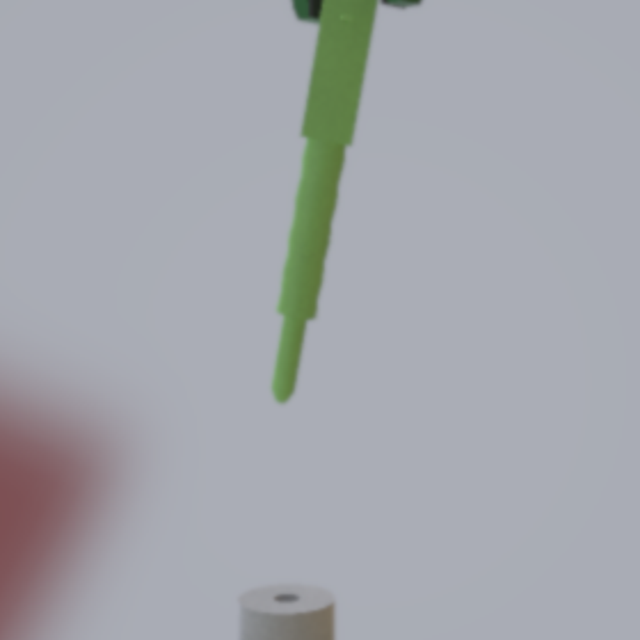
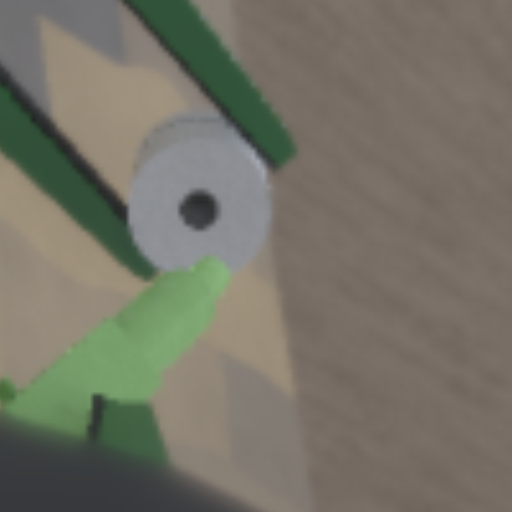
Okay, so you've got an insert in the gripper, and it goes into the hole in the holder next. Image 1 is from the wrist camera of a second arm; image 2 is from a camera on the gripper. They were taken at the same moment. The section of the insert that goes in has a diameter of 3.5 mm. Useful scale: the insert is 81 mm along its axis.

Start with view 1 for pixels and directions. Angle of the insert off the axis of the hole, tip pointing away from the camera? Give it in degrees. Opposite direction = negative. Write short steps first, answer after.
If it were straight, the insert would be seen about 82° from end-on
It's seen about 74° from end-on
Its rear end leans 82 - 74 = 8° toward the camera, so its tip points away from the camera
So: 8

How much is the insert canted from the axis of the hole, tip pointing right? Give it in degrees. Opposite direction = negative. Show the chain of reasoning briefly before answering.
Tip at (280, 401)
50 mm back along its center line: (341, 56)
If it were straight, that would be at (277, 55)
The difference has a component of 62.2 px right
At about 7.15 px/mm, that's 62.2 / 7.15 = 8.7 mm
Its rear end leans asin(8.7 / 50) = 10° that way, so its tip points left
So: -10

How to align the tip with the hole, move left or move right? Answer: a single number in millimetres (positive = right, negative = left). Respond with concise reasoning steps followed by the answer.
Tip at (280, 401), hole at (286, 598)
Gap along the axis ≈ 29.6 mm
Pushed straight in, it lands at (282, 595)
Its miss has a component of 4.3 px left
Scale that way ≈ 6.66 px/mm
Offset = 4.3 / 6.66 = 0.6 mm
So: 0.6
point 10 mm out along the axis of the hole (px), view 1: (286, 533)
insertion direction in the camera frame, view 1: [0.00, 0.99, 0.12]
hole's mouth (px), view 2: (199, 210)
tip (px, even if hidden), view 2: (215, 271)
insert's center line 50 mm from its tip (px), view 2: (60, 417)
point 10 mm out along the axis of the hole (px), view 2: (199, 227)
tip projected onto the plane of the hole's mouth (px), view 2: (212, 214)
